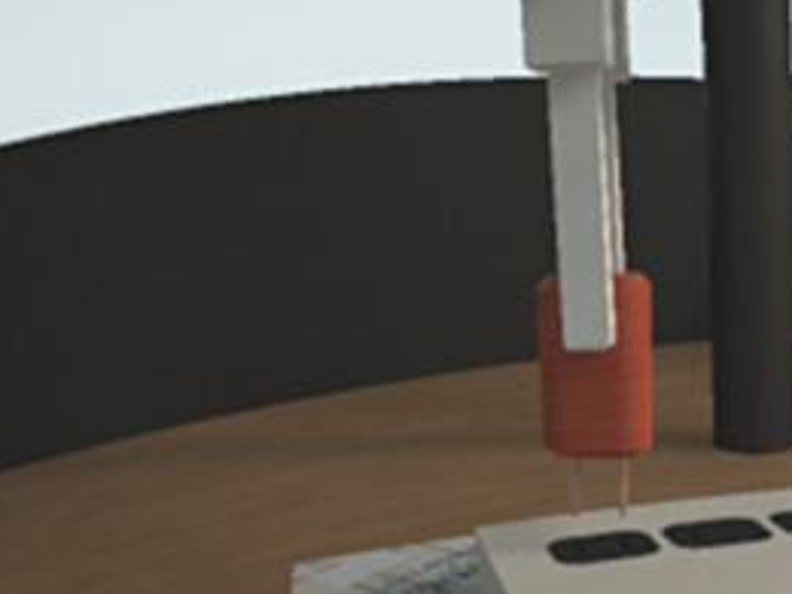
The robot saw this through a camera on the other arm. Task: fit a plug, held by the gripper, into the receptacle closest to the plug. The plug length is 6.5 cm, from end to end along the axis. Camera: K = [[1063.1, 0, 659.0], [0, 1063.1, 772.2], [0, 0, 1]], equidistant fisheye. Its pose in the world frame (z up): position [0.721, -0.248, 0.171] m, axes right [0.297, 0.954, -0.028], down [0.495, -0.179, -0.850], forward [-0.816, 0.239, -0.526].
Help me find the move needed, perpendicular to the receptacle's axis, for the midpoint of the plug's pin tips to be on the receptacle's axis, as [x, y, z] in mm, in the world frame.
[0.7, 0.1, 0.0]

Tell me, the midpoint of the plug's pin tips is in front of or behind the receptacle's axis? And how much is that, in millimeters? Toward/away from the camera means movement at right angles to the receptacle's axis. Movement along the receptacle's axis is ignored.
Hard to tell from this view: probably between 3.0 mm in front and 9.0 mm behind. A closer look or another angle would help.

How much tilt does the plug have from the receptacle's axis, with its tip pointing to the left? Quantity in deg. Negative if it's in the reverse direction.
1

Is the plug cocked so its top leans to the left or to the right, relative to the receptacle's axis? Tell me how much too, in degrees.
1° right

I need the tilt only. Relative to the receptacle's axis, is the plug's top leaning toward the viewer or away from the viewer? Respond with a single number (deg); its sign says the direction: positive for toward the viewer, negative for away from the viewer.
-2

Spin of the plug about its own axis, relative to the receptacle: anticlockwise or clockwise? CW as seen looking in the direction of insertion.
Clockwise

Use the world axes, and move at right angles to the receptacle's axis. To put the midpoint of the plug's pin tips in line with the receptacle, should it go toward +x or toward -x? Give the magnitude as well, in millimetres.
0.7 mm +x

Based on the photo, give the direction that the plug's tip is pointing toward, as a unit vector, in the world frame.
[0.03, -0.03, -1.00]

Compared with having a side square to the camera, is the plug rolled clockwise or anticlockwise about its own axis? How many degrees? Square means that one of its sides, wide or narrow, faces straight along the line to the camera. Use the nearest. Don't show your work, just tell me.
7° clockwise

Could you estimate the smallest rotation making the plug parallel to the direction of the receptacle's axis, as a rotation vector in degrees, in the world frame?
[2, 2, 0]
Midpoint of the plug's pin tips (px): x=600, y=513
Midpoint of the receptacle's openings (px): x=602, y=546
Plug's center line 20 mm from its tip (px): x=597, y=441

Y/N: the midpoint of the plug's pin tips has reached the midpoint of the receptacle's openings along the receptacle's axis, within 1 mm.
No
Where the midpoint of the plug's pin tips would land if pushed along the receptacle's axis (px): x=601, y=545
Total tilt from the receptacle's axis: 2°
